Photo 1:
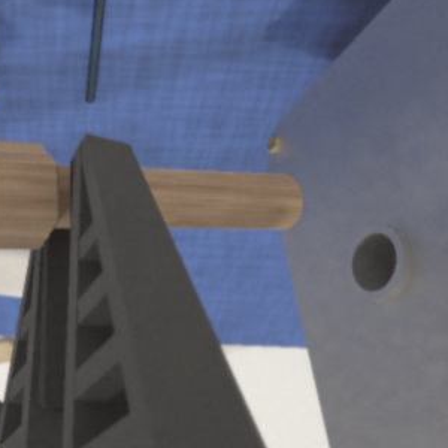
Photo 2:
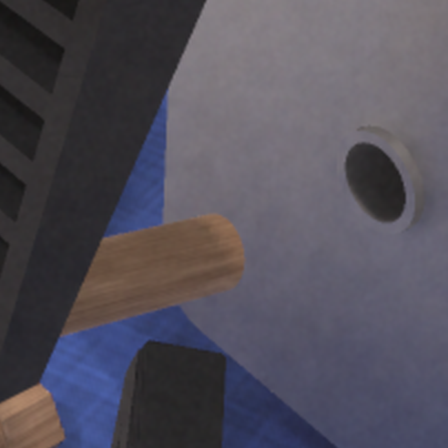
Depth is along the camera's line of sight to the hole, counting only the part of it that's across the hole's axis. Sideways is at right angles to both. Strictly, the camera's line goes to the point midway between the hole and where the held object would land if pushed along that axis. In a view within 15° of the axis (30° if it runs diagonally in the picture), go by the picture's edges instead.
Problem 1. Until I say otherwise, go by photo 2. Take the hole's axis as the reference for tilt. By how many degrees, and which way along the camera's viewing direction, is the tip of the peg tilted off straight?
10° away from the camera

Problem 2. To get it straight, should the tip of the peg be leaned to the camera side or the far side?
Lean it 10° to the camera side.

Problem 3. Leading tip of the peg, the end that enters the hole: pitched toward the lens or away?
Away

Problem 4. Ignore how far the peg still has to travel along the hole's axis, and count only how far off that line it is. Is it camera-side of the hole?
No.

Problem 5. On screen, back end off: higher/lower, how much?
Higher, 9°

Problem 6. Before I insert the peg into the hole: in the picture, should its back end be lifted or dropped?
Dropped

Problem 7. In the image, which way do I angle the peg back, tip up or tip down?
Tip up
